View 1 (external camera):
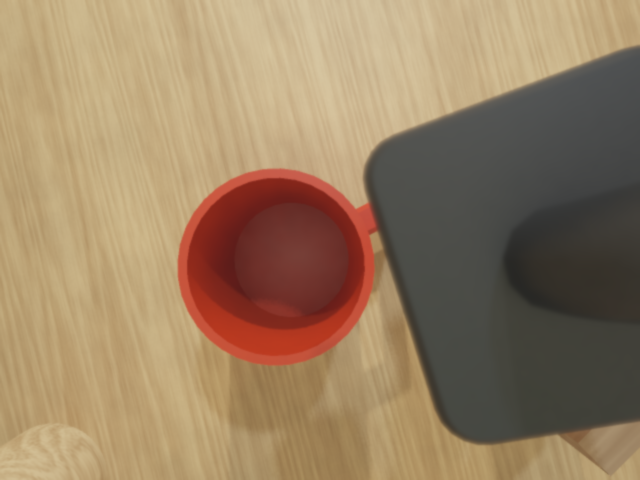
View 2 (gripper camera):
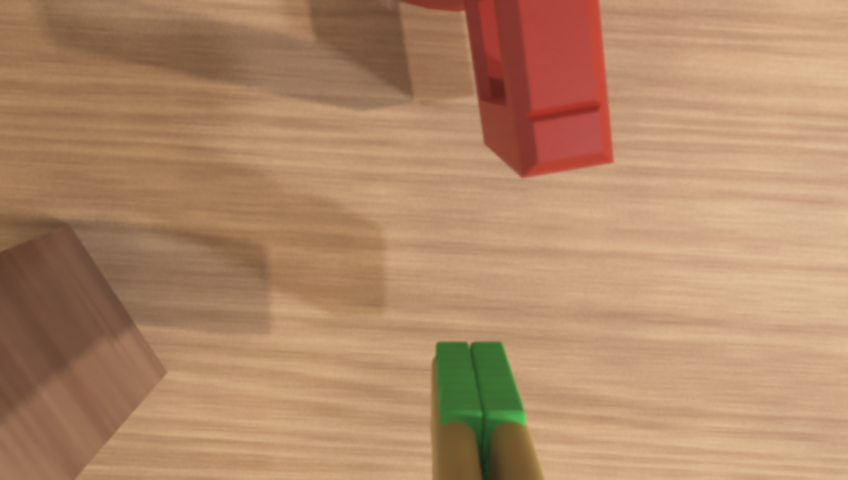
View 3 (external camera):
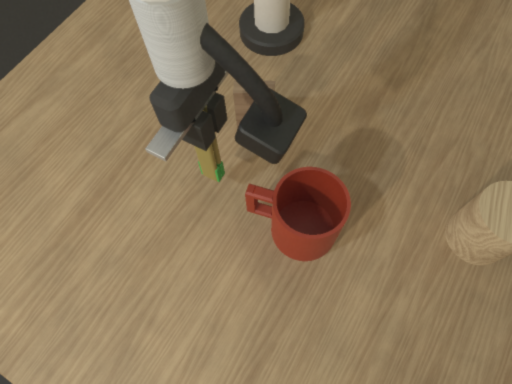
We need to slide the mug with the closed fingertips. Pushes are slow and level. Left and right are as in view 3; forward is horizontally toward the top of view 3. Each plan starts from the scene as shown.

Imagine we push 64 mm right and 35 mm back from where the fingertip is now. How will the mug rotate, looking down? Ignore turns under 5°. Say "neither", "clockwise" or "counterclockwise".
neither

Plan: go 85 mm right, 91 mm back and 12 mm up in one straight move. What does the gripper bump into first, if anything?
The mug

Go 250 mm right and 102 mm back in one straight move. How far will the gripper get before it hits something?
About 49 mm
